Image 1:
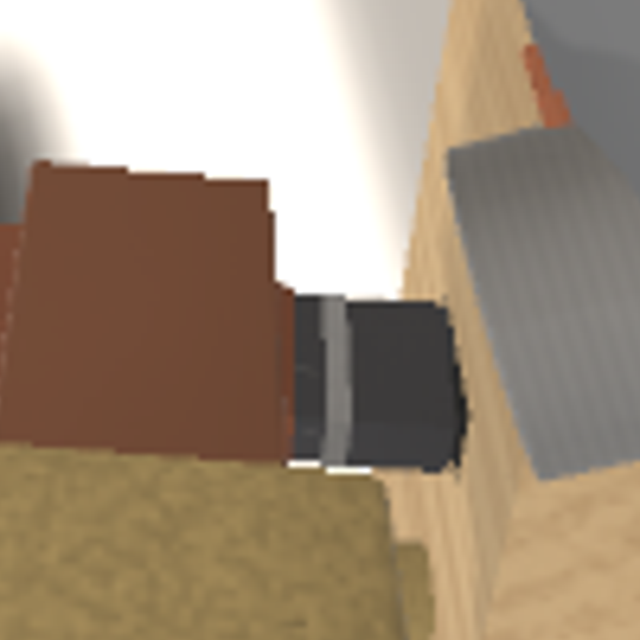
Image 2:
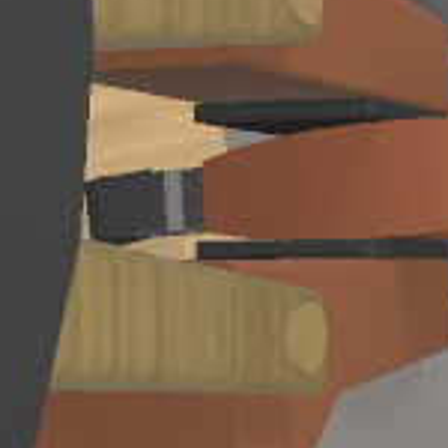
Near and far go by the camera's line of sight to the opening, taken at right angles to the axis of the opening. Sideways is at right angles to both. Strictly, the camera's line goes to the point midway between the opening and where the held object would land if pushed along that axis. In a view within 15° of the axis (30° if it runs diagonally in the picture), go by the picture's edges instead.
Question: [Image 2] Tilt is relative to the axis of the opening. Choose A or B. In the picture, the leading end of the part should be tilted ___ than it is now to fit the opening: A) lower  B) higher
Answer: B
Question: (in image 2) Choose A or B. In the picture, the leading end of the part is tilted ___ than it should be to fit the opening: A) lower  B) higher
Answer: A
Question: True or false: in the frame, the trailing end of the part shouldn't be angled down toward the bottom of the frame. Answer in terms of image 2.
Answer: False
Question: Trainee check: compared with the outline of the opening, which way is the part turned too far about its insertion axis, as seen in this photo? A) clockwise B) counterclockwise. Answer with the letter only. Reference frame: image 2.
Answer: A
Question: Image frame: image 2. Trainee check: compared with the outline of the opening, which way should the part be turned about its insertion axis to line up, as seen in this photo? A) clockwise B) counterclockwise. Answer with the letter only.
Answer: B
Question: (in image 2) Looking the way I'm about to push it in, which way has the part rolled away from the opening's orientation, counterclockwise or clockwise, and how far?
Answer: Clockwise, 9.7°.
